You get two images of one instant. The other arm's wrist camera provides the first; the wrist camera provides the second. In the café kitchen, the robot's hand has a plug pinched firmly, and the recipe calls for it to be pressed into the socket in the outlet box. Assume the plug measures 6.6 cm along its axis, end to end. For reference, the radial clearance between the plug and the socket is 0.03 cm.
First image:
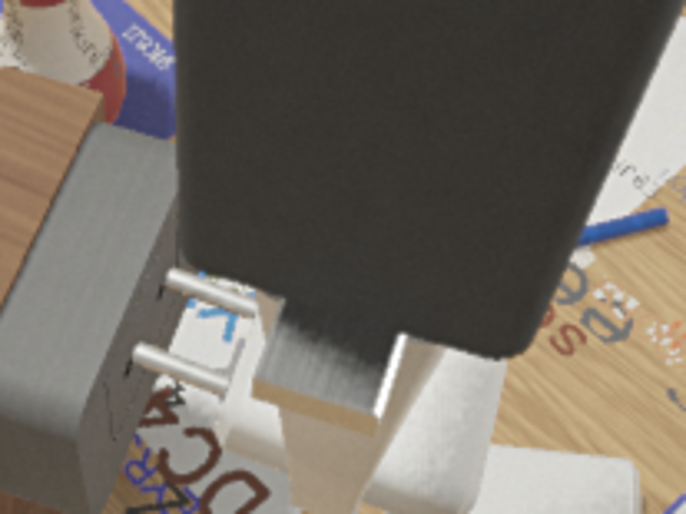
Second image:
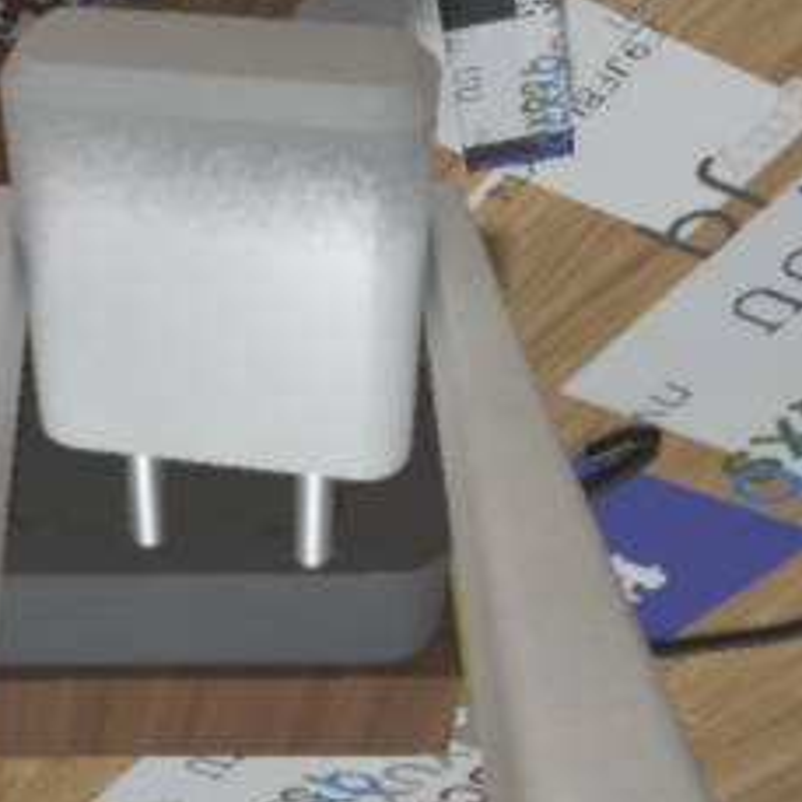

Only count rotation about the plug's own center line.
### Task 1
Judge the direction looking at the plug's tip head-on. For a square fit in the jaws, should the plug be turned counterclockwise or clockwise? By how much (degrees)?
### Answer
Clockwise, 10 degrees

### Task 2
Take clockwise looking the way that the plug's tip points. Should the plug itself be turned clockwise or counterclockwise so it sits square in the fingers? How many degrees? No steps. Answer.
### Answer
Counterclockwise, 10 degrees

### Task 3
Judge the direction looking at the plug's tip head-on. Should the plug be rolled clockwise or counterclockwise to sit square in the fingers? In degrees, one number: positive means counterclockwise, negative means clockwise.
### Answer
-10

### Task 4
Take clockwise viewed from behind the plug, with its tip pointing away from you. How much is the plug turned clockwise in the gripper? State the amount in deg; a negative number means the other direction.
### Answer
10
